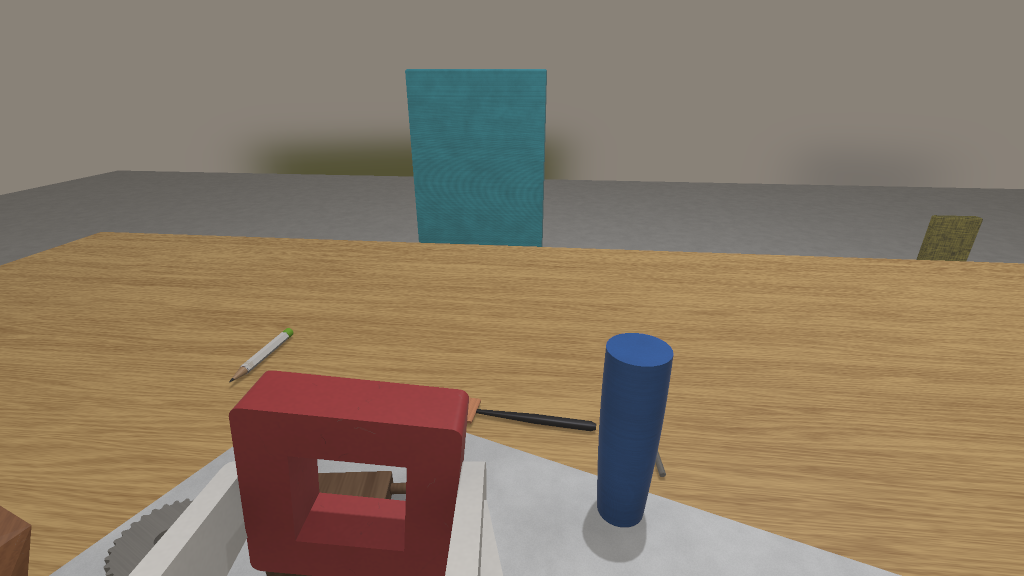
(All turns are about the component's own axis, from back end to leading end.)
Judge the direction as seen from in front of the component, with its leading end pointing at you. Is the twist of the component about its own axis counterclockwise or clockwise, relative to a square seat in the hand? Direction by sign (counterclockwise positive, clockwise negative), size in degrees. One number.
6.2
